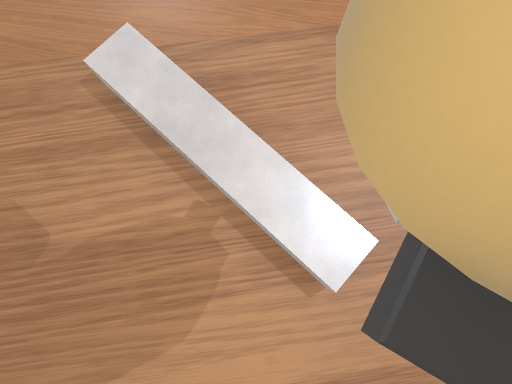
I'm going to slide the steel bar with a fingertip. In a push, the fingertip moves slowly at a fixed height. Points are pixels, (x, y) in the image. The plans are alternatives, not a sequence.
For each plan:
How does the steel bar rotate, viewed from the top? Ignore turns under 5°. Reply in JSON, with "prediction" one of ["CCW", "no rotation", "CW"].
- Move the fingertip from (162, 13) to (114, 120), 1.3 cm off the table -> {"prediction": "CCW"}
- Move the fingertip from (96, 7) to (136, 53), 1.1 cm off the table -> {"prediction": "no rotation"}
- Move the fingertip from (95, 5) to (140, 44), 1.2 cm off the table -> {"prediction": "no rotation"}
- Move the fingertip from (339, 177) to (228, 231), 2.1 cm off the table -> {"prediction": "CW"}
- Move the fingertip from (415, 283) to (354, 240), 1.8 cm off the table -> {"prediction": "no rotation"}
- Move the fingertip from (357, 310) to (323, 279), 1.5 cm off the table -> {"prediction": "no rotation"}
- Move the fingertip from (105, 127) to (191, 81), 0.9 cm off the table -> {"prediction": "CW"}
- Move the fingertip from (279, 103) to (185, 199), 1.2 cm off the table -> {"prediction": "CW"}
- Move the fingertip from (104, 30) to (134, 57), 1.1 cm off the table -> {"prediction": "no rotation"}
